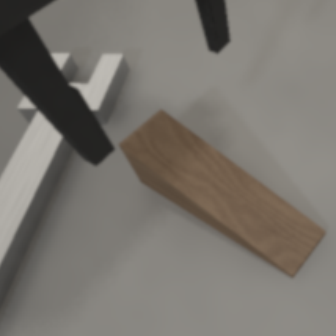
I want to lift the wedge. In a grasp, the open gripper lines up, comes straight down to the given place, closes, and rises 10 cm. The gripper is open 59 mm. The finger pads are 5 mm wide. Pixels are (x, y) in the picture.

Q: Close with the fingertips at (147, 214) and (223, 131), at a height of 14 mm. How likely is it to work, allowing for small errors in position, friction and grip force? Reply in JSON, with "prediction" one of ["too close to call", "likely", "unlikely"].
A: {"prediction": "likely"}
